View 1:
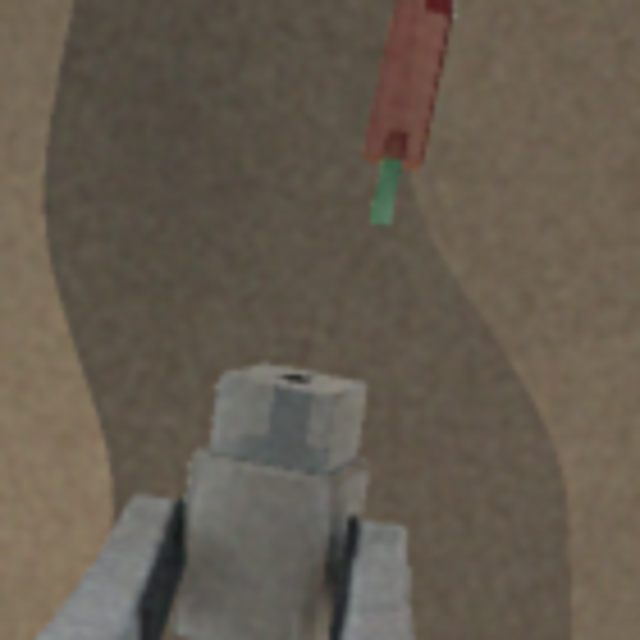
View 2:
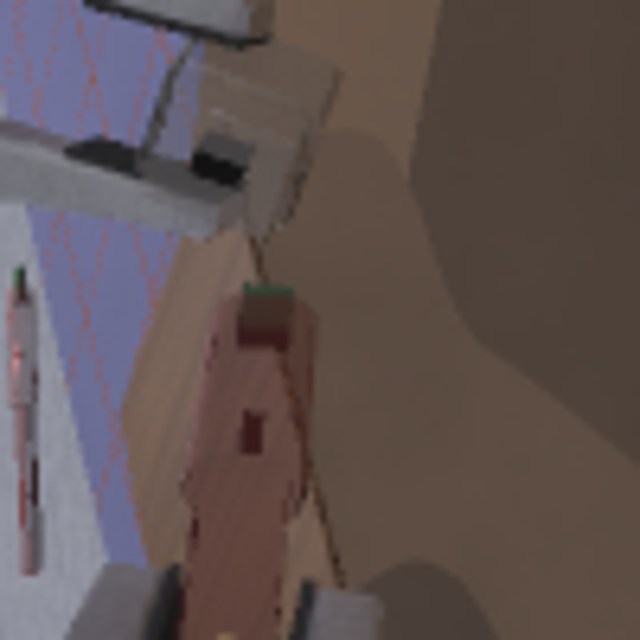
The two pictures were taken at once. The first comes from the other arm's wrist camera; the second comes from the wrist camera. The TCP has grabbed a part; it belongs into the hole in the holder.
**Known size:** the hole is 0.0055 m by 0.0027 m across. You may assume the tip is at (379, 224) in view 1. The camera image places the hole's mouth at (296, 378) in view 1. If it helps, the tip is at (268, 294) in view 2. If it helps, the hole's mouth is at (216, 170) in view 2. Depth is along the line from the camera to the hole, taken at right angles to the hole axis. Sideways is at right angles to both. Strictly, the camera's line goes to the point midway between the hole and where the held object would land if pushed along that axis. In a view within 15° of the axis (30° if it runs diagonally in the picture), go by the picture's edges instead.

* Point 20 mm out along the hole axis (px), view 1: (328, 177)
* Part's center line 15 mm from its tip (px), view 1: (408, 83)
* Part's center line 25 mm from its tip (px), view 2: (252, 420)
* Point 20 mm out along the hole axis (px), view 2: (182, 240)
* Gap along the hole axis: 16.1 mm
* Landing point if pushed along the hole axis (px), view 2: (290, 233)
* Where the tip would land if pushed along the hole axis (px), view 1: (354, 378)
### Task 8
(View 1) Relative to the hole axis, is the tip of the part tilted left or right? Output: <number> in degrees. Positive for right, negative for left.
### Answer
-2.2
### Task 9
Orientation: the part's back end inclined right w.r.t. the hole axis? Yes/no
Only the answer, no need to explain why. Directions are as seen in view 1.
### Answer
Yes
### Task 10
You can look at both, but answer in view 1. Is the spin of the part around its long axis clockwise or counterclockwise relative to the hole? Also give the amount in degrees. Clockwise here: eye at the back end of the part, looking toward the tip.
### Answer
Unclear from this view: probably between 3.0° counterclockwise and 35.0° counterclockwise. I'd look again from closer, or from another side.
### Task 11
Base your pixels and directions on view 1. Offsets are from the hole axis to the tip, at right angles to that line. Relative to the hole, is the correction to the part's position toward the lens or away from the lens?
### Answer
Toward the lens
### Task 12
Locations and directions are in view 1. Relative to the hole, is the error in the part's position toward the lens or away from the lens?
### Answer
Away from the lens
